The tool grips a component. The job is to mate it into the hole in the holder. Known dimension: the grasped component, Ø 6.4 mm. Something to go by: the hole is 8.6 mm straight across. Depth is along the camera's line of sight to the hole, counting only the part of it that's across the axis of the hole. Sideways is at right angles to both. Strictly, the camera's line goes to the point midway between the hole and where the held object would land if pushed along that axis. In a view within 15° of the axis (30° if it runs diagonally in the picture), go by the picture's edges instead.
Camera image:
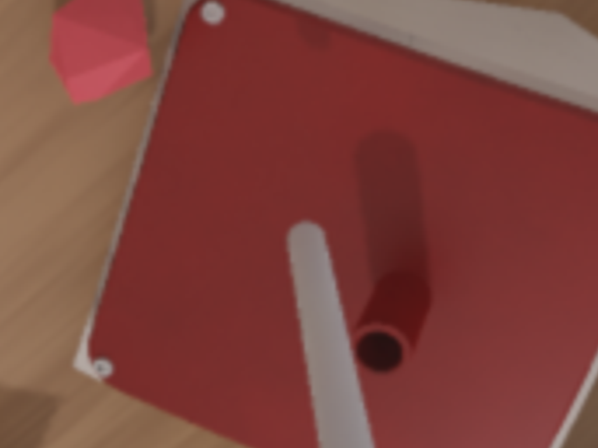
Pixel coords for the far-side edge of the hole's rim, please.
(369, 369)

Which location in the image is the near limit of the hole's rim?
(388, 334)

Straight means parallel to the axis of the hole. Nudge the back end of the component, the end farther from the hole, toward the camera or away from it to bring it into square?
Away from it

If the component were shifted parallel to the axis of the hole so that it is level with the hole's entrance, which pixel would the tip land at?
(307, 236)

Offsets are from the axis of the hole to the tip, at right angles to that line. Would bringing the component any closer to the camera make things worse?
Yes

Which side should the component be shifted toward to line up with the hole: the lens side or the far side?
the far side

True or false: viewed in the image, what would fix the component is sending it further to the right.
True

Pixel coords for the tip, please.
(305, 238)

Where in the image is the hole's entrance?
(378, 352)

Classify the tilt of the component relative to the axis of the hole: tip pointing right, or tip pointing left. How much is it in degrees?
left, 17°
